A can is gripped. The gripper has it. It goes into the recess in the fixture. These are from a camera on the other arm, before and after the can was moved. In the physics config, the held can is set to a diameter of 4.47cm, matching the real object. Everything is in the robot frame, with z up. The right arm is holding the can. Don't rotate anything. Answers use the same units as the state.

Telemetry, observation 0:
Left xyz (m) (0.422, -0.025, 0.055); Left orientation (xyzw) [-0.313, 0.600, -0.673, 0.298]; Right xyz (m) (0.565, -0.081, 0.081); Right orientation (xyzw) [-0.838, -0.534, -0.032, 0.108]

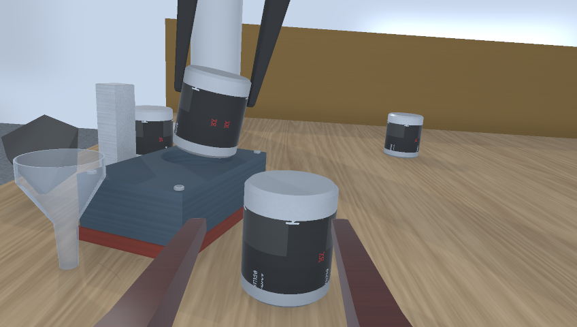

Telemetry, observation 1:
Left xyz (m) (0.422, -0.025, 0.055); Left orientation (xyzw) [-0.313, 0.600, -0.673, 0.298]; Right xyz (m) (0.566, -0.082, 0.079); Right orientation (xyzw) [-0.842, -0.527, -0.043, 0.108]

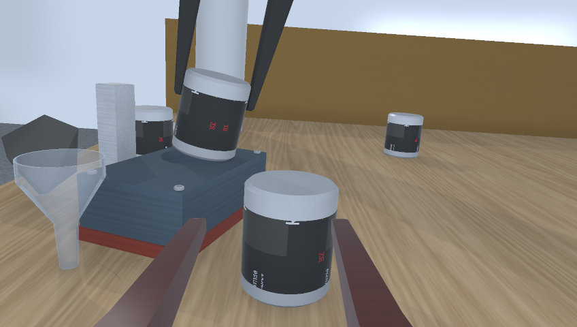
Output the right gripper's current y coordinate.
-0.082

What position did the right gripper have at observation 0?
(0.565, -0.081, 0.081)

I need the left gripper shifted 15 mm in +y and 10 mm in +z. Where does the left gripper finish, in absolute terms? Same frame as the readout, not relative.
(0.422, -0.010, 0.065)
